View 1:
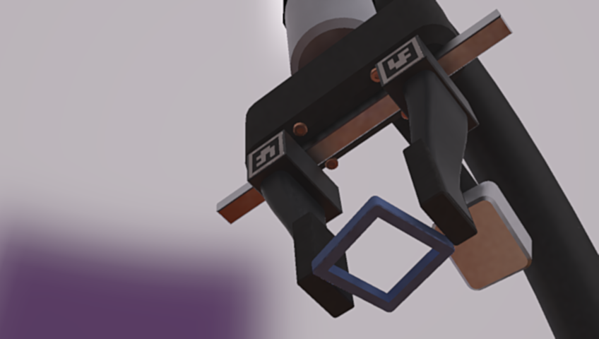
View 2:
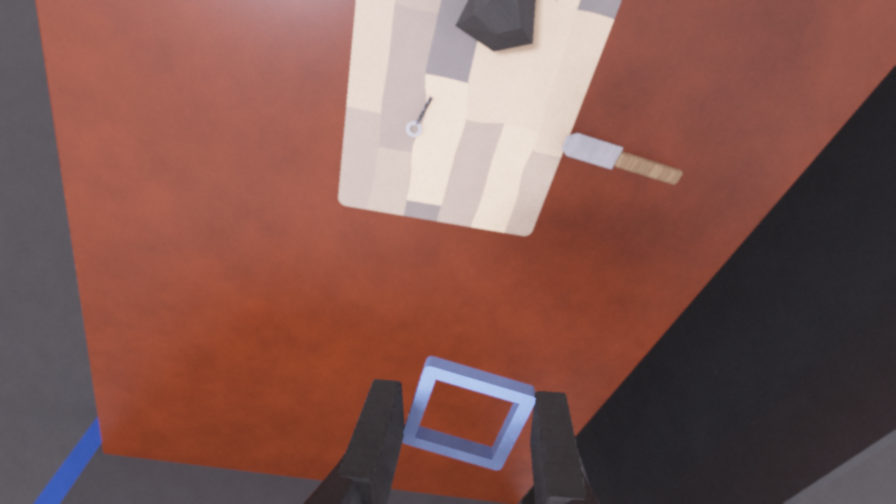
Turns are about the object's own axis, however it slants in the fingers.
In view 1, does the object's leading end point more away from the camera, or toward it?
Toward
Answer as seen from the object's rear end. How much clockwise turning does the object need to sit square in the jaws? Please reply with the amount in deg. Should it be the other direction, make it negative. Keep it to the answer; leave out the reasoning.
-16
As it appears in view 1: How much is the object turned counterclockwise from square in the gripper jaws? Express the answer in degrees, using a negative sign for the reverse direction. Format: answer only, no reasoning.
16
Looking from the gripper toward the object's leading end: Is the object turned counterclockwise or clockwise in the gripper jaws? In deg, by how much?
16° clockwise
